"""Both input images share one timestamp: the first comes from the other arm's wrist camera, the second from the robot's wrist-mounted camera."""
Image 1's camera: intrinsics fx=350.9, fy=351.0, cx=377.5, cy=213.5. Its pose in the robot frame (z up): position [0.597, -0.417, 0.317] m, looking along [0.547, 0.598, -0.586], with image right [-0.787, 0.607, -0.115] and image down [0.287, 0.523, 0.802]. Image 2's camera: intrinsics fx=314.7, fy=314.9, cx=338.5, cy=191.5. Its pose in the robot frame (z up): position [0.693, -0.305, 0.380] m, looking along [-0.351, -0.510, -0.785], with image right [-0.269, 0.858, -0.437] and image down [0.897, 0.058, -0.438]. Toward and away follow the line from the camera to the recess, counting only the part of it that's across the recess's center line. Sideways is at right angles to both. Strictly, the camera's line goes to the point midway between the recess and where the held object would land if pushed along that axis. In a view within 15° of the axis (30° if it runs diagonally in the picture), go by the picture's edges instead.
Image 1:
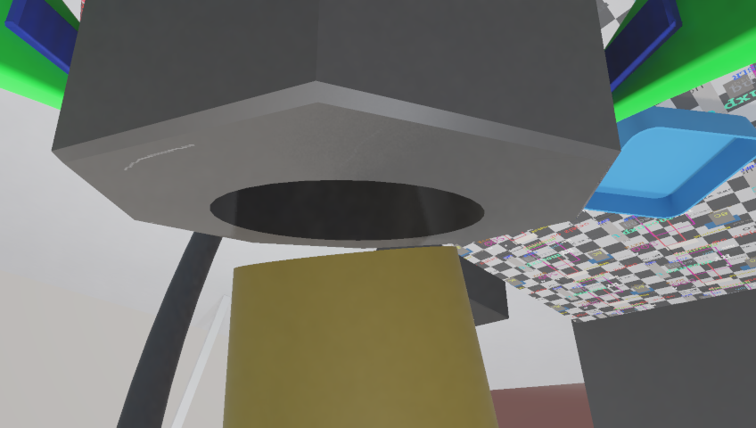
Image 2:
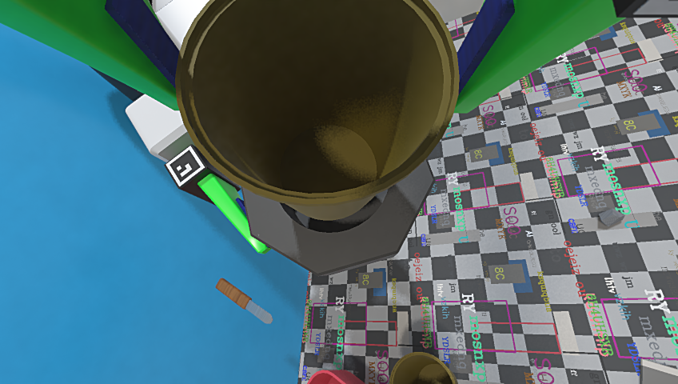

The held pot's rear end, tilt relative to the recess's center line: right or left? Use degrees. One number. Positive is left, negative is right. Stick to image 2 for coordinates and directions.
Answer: -6
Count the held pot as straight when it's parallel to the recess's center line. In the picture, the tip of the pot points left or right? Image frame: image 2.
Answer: left
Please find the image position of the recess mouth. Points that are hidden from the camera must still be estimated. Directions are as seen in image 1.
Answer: (351, 221)
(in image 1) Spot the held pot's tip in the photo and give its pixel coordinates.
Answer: (348, 258)
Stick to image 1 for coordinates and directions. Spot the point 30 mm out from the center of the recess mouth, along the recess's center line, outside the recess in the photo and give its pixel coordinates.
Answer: (348, 385)
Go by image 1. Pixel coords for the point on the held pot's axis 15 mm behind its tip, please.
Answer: (355, 338)
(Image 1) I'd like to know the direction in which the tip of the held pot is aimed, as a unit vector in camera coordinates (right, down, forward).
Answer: [-0.10, -0.98, 0.16]
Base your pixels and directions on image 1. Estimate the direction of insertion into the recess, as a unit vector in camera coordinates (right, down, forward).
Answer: [0.00, -0.97, 0.23]
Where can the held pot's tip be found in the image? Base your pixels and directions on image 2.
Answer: (328, 170)
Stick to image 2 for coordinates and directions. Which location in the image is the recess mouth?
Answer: (330, 174)
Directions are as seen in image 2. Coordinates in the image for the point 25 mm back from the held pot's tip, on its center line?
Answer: (325, 146)
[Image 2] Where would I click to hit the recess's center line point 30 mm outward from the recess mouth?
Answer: (318, 148)
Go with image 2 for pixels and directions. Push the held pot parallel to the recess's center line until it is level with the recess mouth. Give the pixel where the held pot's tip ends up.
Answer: (330, 175)
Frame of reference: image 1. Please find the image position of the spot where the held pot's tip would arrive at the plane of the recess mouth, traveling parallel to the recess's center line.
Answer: (349, 221)
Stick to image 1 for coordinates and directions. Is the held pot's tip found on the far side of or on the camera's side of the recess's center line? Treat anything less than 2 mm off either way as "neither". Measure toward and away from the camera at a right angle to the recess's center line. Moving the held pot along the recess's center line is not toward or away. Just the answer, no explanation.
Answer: neither
